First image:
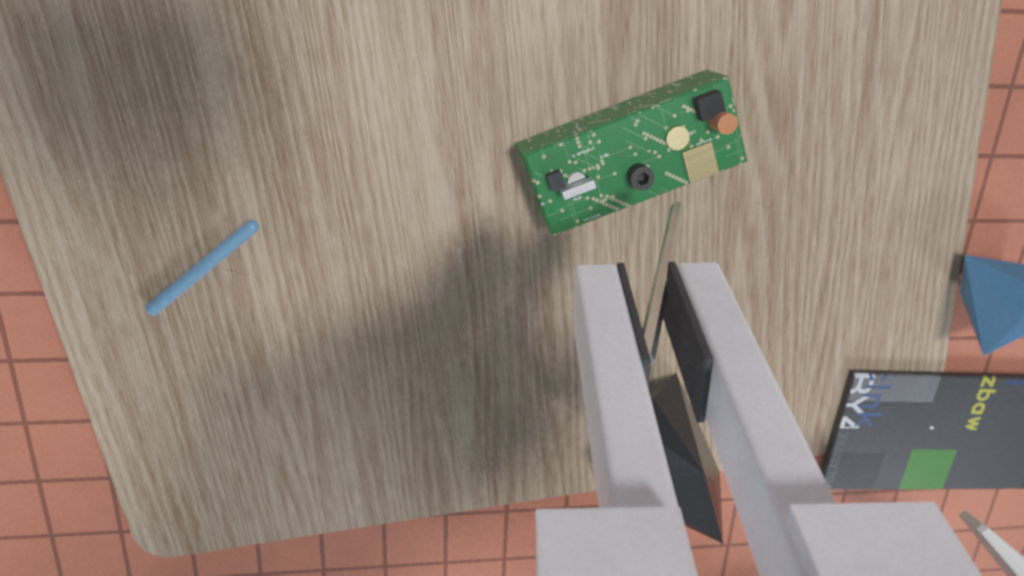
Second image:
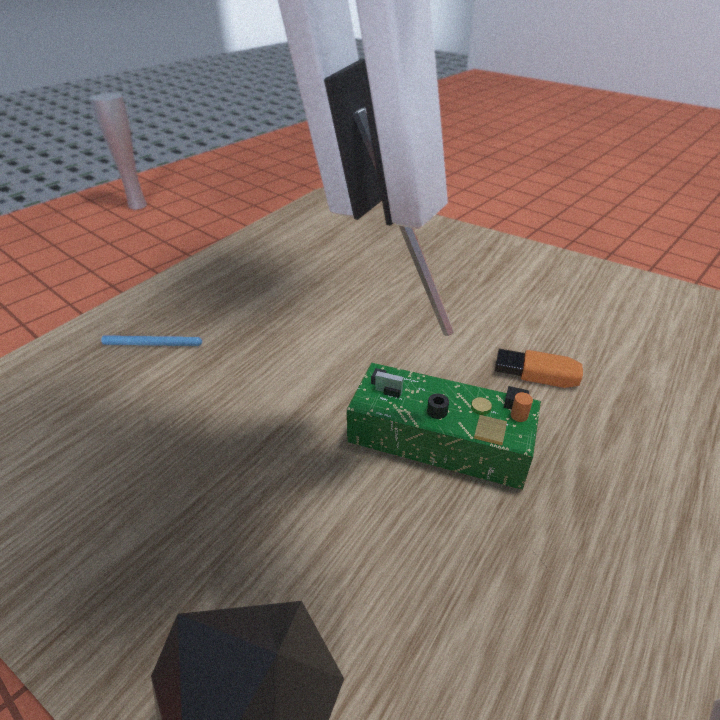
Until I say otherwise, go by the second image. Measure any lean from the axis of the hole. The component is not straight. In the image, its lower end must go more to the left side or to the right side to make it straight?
left
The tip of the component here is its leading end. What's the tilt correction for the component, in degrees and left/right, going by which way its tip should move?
24.7° left
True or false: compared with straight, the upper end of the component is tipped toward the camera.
False
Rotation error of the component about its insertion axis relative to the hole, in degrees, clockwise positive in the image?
+18.1
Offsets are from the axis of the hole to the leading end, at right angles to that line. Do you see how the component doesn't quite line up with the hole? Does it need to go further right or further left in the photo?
It needs to go further left.
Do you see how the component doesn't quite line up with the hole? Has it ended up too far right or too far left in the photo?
It's ended up too far right.
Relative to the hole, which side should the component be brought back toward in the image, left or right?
Left
